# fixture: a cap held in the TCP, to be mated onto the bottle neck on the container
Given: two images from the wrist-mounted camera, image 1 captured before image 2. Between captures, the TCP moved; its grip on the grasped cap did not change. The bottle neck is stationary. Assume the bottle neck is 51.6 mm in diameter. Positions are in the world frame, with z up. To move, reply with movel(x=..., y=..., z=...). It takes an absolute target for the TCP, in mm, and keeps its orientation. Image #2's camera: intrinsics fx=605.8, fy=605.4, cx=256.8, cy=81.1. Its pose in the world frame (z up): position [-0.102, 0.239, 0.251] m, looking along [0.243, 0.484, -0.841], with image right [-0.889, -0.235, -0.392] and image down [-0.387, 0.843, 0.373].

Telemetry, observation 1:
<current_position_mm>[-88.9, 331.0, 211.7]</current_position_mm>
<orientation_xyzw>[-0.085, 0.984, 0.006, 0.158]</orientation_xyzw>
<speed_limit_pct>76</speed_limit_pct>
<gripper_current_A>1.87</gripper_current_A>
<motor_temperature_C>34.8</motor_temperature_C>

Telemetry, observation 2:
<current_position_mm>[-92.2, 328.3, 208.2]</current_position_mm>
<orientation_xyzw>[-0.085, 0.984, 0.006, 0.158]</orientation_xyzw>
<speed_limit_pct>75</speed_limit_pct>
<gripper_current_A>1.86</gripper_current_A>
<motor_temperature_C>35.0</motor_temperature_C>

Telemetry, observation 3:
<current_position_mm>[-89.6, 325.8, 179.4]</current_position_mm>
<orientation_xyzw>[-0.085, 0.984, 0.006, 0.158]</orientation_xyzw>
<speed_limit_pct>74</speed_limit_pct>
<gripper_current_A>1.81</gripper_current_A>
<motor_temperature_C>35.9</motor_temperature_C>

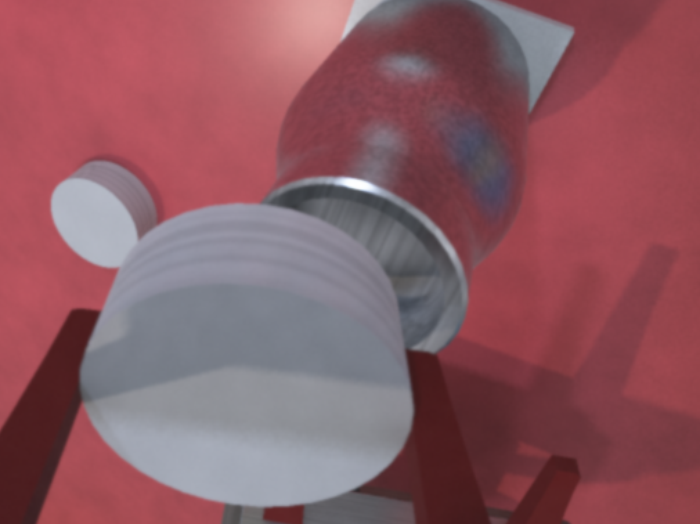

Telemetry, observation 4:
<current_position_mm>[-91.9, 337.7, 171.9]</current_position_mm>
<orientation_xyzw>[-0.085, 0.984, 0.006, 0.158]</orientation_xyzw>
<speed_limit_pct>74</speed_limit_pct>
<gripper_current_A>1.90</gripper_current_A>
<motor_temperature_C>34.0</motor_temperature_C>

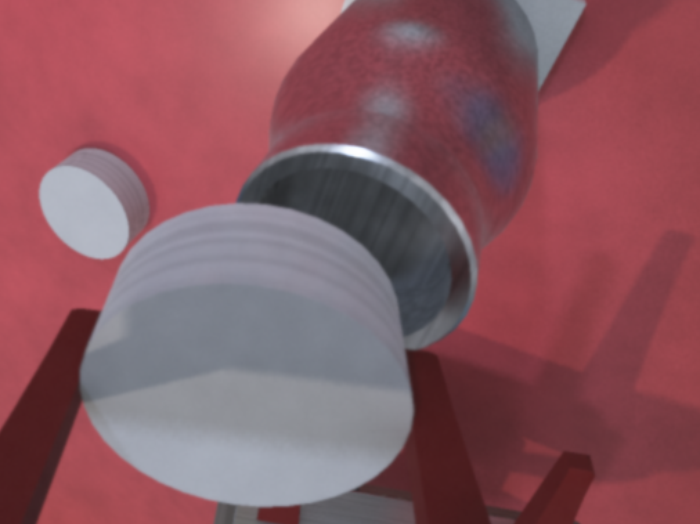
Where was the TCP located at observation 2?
[-92.2, 328.3, 208.2]
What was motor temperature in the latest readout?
34.0 C
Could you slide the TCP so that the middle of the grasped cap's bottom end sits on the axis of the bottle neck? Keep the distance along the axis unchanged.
movel(x=-103.3, y=327.2, z=171.9)
